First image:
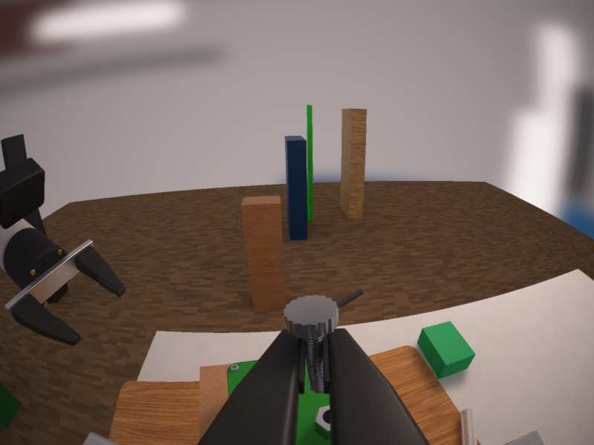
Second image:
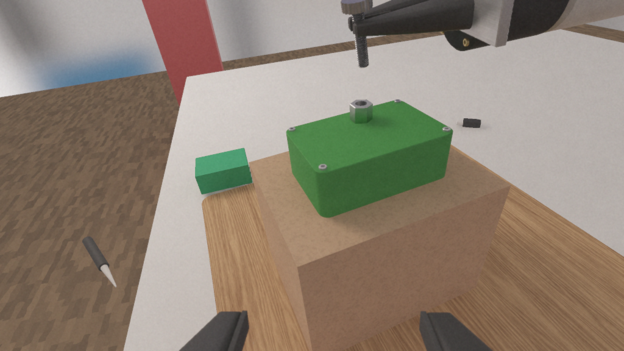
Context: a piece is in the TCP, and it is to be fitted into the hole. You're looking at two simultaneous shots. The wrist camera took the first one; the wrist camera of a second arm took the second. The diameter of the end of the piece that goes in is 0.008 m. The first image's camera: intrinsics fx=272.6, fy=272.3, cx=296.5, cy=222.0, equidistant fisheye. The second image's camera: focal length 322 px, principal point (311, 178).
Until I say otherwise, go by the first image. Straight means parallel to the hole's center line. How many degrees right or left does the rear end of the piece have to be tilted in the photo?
6.4° right.
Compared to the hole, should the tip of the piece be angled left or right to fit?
Left.
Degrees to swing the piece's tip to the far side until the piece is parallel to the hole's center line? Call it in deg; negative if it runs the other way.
7.0
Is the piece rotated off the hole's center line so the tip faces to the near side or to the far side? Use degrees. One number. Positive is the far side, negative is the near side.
-7.0
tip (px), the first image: (318, 387)
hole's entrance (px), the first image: (331, 416)
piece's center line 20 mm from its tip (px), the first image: (315, 355)
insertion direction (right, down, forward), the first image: [0.02, 0.92, 0.40]
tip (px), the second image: (363, 65)
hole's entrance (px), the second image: (361, 103)
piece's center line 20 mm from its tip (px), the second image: (360, 36)
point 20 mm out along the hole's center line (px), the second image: (361, 77)
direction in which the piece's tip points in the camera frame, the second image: [0.21, 0.72, 0.66]
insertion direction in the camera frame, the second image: [0.09, 0.80, 0.59]
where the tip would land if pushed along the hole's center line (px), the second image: (363, 107)
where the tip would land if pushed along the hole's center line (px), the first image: (316, 416)
